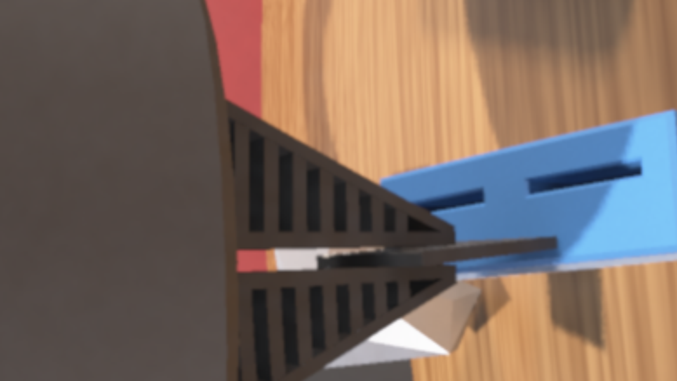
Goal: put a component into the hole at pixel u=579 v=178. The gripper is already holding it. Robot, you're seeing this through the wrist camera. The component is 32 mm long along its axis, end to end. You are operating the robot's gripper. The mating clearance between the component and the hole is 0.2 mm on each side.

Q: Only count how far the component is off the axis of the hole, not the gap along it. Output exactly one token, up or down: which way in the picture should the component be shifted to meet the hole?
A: up
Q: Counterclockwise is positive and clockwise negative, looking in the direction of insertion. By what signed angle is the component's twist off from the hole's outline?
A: -3°
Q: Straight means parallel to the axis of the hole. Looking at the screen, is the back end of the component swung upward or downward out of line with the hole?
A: downward
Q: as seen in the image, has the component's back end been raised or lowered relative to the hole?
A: it's been lowered.
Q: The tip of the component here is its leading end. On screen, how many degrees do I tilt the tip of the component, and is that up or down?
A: 3°, down
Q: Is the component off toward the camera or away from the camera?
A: away from the camera
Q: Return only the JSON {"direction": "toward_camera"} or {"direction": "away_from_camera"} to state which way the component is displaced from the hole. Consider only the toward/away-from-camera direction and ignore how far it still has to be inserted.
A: {"direction": "away_from_camera"}
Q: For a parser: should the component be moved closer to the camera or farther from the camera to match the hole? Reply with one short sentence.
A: It should be moved closer to the camera.
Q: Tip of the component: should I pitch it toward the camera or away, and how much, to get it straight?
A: Toward, 7°
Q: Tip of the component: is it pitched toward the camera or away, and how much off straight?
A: Away, 7°
